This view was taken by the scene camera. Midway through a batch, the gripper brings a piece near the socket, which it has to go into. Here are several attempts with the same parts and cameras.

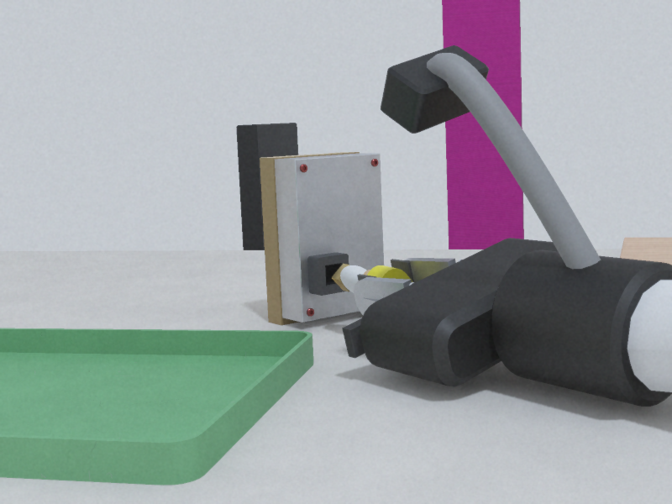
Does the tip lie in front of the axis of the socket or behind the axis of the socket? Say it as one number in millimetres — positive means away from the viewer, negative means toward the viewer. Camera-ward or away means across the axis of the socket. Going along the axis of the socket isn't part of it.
-4

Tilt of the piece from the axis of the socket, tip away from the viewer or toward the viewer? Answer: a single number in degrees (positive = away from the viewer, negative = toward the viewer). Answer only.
6

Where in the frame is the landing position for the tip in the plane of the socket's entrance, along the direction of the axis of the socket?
[328, 274]

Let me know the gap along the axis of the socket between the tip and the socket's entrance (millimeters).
9 mm

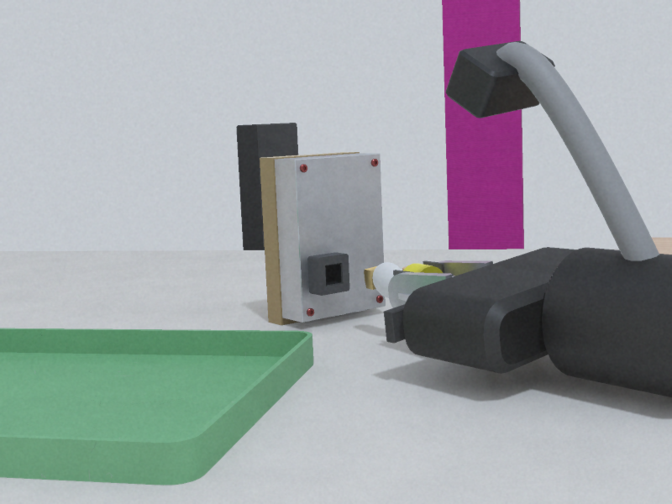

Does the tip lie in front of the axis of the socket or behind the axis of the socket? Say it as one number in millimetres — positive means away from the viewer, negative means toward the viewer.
6

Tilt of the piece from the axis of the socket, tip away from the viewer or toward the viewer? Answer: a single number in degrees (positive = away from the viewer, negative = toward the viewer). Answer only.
6

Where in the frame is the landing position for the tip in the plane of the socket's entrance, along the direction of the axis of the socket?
[342, 271]

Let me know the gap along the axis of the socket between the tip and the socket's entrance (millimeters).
24 mm

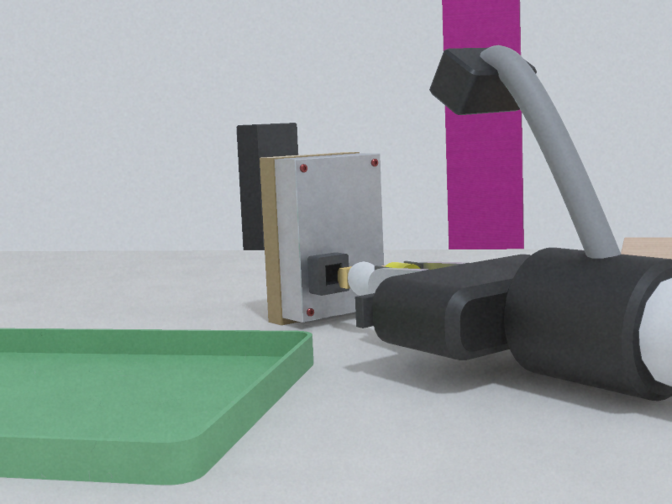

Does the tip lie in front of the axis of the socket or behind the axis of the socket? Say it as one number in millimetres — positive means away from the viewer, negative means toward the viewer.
0

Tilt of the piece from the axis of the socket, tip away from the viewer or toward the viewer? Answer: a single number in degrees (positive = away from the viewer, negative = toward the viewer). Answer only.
0

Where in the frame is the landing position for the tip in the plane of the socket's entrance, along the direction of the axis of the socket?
[334, 274]

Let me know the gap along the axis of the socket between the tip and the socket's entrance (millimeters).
7 mm

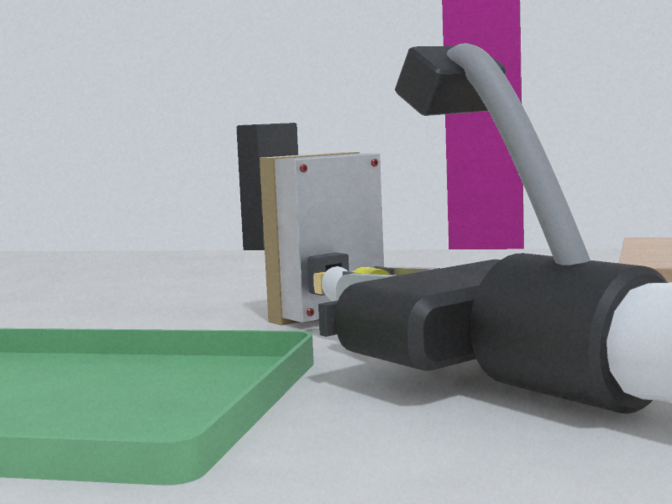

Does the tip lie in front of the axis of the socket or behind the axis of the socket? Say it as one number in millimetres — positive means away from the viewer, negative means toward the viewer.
-19

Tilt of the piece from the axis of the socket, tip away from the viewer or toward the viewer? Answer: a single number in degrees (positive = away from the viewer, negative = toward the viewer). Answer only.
5

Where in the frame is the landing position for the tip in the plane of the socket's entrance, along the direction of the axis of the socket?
[307, 279]

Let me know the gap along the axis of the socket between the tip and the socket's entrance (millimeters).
10 mm

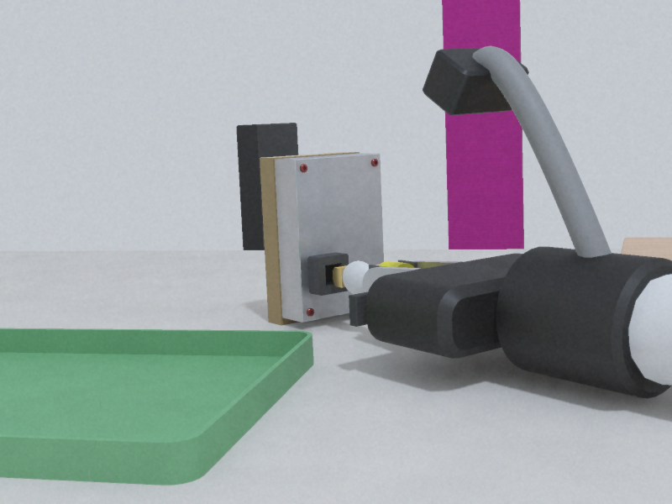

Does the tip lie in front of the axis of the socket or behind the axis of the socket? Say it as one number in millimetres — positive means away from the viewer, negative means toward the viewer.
0

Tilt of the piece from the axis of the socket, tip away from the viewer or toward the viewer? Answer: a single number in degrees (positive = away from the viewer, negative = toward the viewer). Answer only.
0

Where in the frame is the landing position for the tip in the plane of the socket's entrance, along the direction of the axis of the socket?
[334, 274]

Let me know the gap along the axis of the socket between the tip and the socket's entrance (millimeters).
2 mm

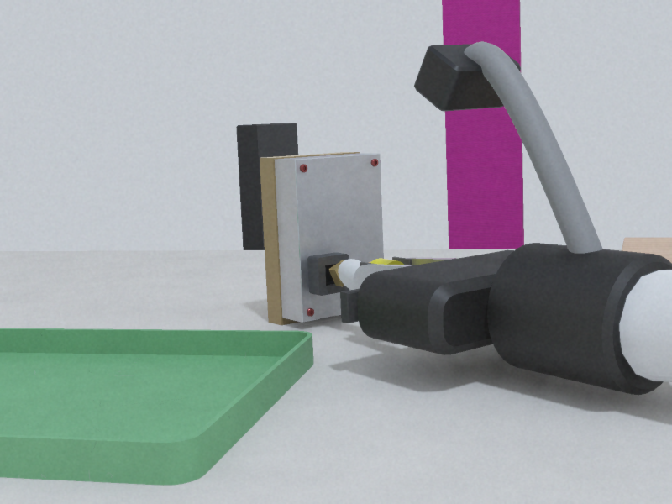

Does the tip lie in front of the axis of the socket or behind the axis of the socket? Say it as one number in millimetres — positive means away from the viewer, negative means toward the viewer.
-1

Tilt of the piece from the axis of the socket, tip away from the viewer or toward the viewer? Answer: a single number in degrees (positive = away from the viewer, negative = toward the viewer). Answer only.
4

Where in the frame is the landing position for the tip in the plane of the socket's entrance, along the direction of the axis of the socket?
[333, 271]

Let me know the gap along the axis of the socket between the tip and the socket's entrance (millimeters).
1 mm

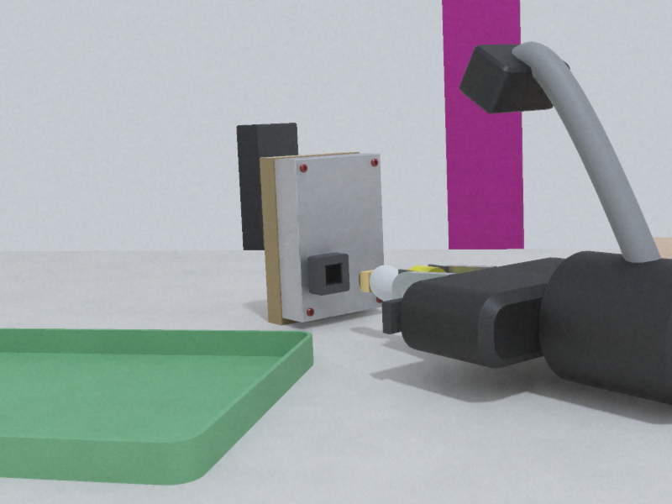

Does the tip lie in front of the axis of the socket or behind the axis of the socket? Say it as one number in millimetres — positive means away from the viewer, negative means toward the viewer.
0

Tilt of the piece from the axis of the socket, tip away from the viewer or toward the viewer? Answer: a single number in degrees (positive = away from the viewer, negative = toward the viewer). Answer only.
0

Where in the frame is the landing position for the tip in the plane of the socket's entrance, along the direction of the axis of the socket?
[334, 274]

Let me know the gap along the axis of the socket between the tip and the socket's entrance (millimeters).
27 mm
